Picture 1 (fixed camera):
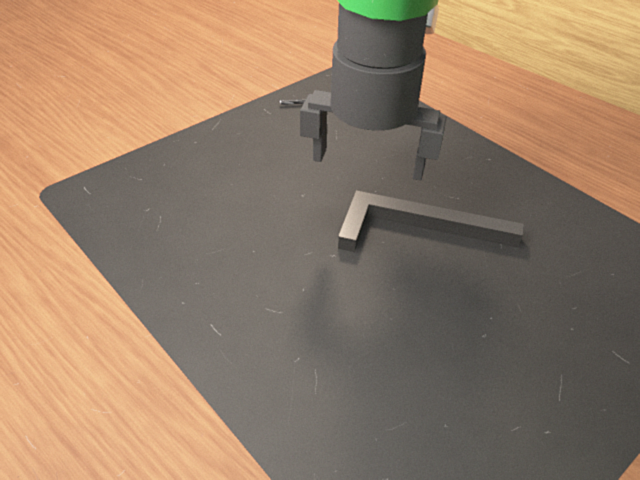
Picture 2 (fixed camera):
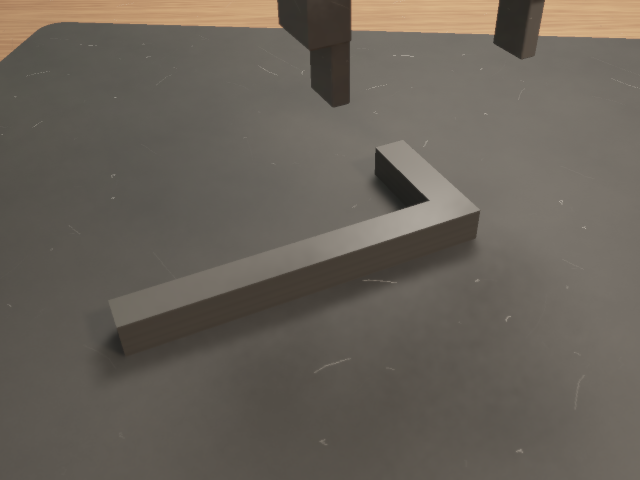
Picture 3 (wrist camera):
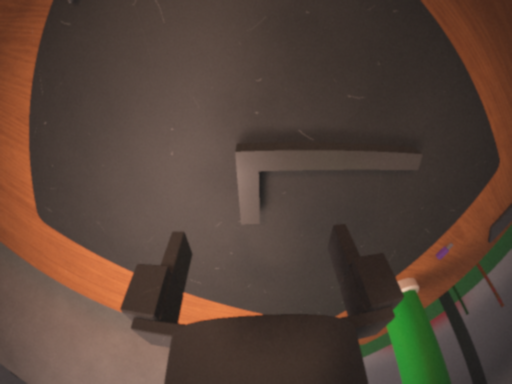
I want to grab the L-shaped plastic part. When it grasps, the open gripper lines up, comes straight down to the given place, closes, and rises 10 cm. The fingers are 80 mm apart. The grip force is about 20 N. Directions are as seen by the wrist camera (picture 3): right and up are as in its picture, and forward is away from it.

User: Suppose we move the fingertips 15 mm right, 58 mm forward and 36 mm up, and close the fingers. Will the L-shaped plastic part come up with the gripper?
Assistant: Yes.

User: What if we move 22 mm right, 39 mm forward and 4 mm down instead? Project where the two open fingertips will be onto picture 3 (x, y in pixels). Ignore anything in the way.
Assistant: (234, 237) and (340, 231)

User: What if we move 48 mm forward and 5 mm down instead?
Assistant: (207, 236) and (309, 231)

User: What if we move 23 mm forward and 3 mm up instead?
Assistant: (199, 231) and (318, 226)

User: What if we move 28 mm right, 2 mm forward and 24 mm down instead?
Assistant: (238, 282) and (367, 270)
